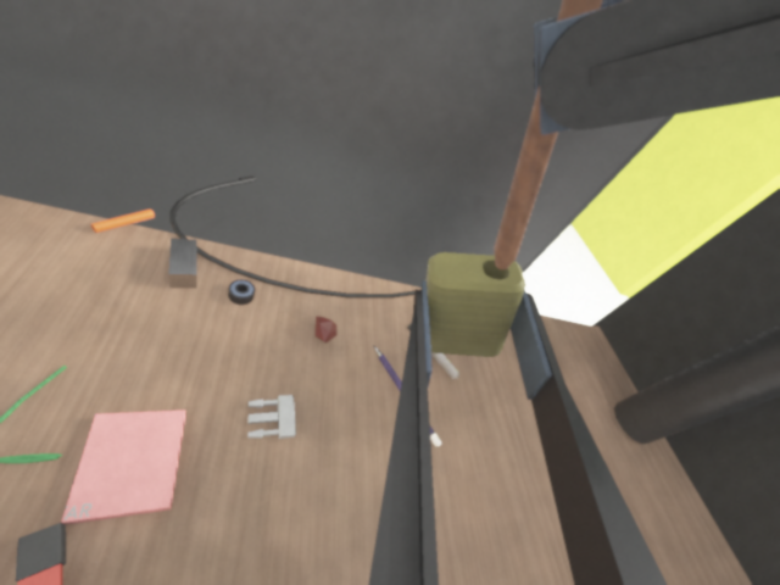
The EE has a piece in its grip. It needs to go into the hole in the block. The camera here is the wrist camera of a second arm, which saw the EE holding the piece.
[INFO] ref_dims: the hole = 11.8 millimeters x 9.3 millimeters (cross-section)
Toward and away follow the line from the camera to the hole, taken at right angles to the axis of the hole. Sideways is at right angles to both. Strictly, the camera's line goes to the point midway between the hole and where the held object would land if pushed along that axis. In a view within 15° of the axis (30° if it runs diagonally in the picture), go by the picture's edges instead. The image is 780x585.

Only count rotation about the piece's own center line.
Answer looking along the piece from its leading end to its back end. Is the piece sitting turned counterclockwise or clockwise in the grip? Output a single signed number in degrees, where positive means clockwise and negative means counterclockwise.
8
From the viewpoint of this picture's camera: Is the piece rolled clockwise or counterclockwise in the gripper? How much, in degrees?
Counterclockwise, 8 degrees
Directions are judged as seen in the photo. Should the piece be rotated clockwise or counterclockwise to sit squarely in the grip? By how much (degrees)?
Clockwise, 8 degrees
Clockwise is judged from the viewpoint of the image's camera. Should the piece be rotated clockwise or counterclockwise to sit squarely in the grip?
Clockwise
